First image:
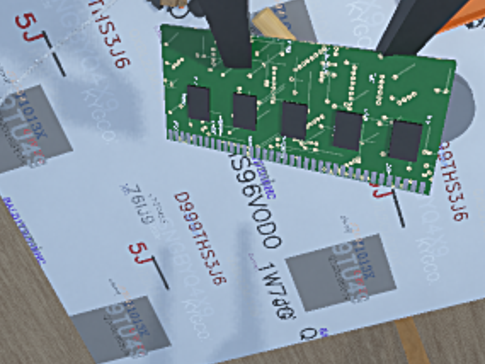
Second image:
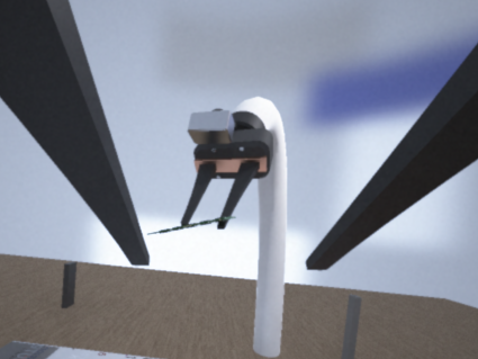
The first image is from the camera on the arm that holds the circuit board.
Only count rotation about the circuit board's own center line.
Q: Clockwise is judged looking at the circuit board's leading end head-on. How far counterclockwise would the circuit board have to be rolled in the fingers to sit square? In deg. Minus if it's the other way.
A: -14

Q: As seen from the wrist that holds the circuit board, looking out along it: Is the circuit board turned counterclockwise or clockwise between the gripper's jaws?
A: Clockwise

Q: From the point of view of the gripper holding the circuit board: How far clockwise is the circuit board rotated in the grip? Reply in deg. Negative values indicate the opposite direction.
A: 14

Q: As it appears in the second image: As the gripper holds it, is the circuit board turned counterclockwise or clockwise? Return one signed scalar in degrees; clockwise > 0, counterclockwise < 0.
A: -14
